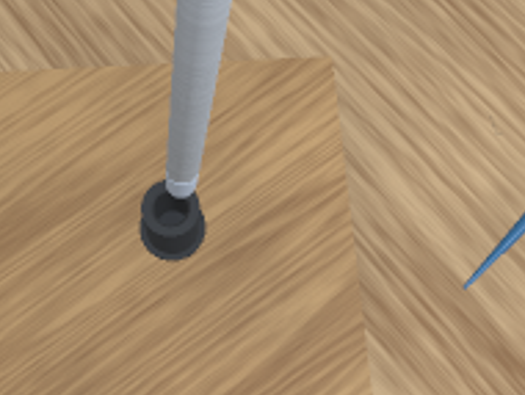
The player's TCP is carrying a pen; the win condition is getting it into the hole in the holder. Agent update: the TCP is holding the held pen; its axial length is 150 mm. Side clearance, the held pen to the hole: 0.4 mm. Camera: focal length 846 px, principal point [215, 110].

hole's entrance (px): [170, 207]
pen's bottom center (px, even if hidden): [180, 183]
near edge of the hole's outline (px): [171, 224]
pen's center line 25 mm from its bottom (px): [184, 157]
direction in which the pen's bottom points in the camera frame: [-0.07, 0.35, 0.93]

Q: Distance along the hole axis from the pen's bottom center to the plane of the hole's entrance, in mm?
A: Unclear from nearly end-on: about 0 to 16 mm. A look from the side would settle it.
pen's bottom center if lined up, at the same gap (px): [170, 207]
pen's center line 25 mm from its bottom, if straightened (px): [179, 156]
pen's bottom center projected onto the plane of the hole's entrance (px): [180, 183]

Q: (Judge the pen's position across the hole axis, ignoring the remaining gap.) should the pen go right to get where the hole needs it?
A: no

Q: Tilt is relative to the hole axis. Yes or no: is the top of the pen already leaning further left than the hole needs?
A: no

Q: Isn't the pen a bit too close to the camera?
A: No

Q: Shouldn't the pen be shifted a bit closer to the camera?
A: Yes
